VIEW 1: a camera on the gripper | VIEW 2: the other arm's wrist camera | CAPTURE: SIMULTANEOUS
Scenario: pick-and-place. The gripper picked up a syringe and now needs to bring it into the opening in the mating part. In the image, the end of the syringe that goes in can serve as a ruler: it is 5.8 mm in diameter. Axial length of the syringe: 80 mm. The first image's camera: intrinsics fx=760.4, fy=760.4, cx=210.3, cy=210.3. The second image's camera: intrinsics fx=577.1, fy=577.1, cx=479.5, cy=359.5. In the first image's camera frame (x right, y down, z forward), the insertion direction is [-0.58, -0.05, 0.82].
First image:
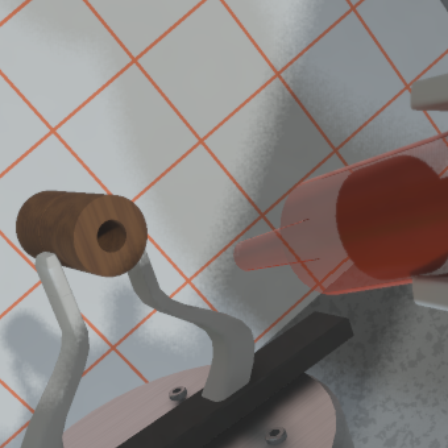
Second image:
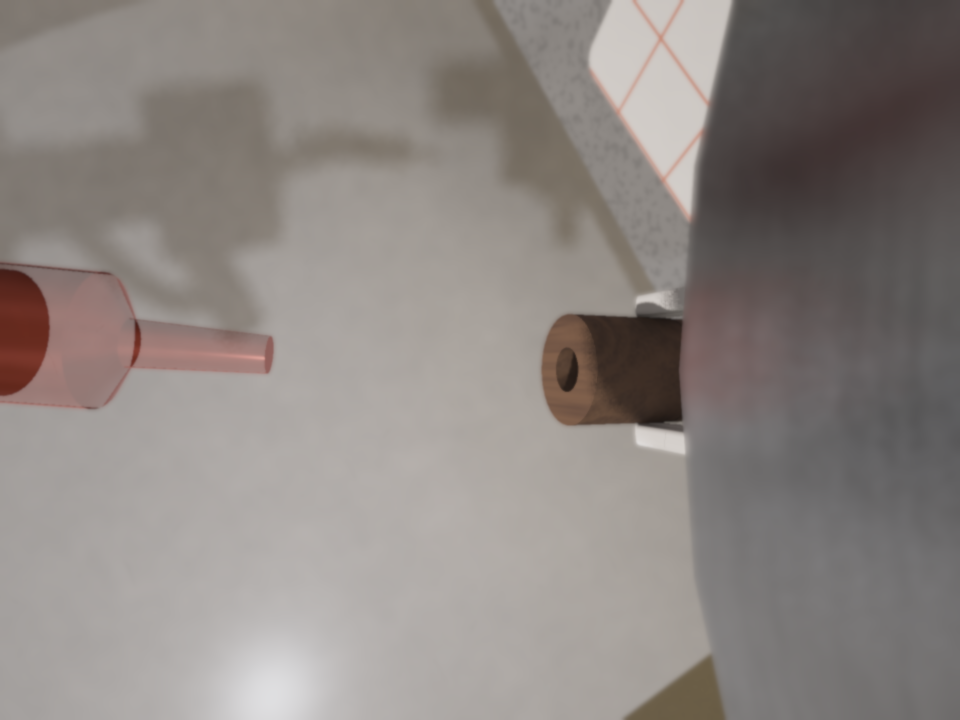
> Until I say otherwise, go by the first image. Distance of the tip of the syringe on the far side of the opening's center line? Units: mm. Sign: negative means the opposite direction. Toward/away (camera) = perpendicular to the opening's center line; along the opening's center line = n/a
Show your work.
The first image: tip at (245, 255), opening at (111, 236)
The second image: tip at (269, 354), opening at (566, 369)
Let g be the gap along the axis, d the offset away from the first image's camera, and s the offset downward in the first image
s ≈ -0.4 mm
In the first image it looks 20.9 mm out along the axis: 0.47 g + 0.88 d = 20.9
In the second image it looks 35.5 mm out along the axis: 0.87 g - 0.27 d - 0.41 s = 35.5
Solving: g = 41.2 mm, d = 1.8 mm
Final answer: 1.8
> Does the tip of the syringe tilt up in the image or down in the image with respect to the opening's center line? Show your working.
Tip at (245, 255)
30 mm back along its center line: (387, 220)
If it were straight, that would be at (394, 279)
The difference has a component of 57.3 px up in the image
At about 8.07 px/mm, that's 57.3 / 8.07 = 7.1 mm
Its back end leans asin(7.1 / 30) = 14° that way, so its tip points down in the image
Final answer: Down
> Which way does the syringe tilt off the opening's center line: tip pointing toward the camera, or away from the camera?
Away
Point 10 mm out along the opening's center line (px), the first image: (136, 240)
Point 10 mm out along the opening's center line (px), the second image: (504, 369)
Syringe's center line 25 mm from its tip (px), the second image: (44, 335)
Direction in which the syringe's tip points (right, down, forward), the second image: [0.99, 0.09, 0.13]
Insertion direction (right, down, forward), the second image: [0.93, 0.01, 0.36]
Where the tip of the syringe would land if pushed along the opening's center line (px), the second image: (568, 358)
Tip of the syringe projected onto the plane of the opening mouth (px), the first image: (119, 235)
